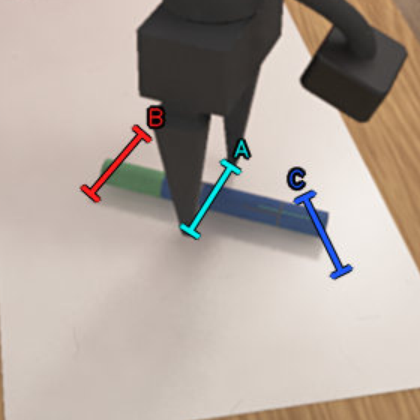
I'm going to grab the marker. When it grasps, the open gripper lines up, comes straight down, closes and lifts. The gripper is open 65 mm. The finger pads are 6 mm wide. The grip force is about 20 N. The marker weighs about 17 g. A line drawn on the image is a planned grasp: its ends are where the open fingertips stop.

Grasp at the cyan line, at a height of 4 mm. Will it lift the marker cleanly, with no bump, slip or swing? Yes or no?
Yes
